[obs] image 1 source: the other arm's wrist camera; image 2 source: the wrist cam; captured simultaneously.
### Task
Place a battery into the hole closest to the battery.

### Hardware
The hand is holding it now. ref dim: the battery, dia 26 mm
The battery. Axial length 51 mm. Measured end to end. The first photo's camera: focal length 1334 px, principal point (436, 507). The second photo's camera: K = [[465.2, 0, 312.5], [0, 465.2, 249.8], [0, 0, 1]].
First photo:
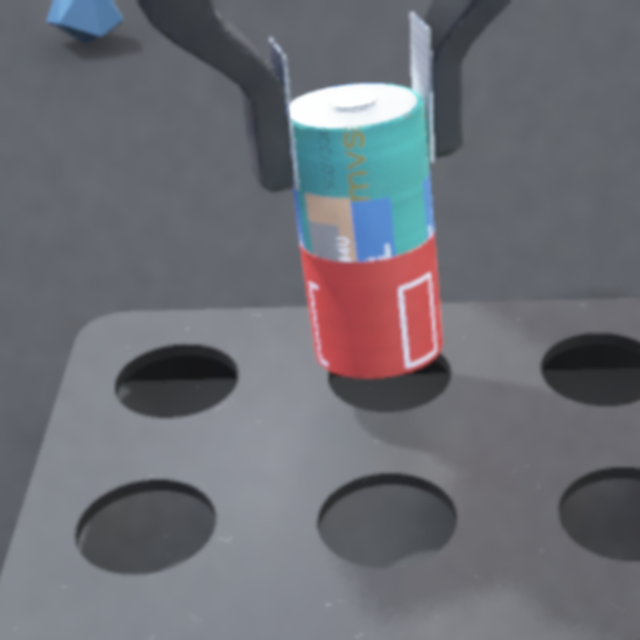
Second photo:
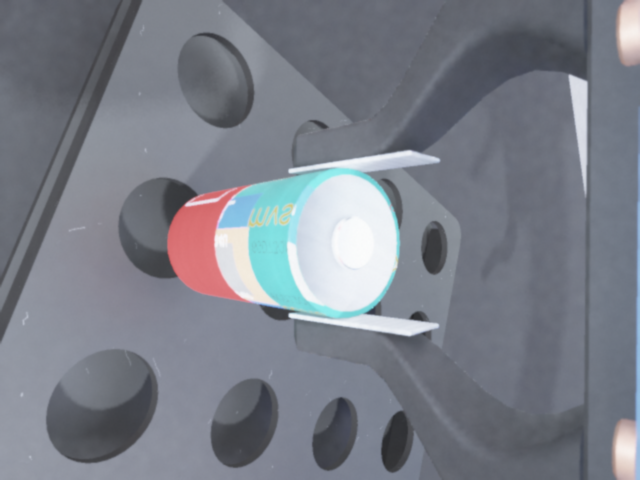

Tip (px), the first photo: (379, 348)
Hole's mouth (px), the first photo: (389, 374)
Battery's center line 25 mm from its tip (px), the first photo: (366, 233)
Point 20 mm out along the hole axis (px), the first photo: (385, 295)
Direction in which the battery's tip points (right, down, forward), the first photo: [0.07, 0.82, 0.56]
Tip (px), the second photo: (216, 244)
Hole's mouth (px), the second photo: (168, 228)
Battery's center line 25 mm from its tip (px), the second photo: (270, 243)
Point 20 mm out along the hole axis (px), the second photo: (212, 226)
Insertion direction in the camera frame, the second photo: [-0.73, -0.01, 0.68]
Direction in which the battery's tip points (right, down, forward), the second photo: [-0.62, -0.01, 0.78]
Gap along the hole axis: 12.2 mm
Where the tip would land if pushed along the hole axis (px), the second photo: (190, 244)
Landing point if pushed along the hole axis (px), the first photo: (382, 396)
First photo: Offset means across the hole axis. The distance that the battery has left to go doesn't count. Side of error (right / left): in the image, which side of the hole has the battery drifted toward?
Left
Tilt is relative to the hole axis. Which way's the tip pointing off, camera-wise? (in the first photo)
Toward the camera.
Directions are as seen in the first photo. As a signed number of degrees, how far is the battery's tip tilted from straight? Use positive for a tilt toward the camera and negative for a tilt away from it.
+8°
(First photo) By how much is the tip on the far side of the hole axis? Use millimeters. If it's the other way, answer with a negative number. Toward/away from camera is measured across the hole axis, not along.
-7.7
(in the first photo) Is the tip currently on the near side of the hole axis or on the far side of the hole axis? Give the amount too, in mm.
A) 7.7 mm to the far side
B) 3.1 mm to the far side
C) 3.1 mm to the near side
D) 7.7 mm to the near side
D
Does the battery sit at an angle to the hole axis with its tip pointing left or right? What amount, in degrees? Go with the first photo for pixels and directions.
2 deg right
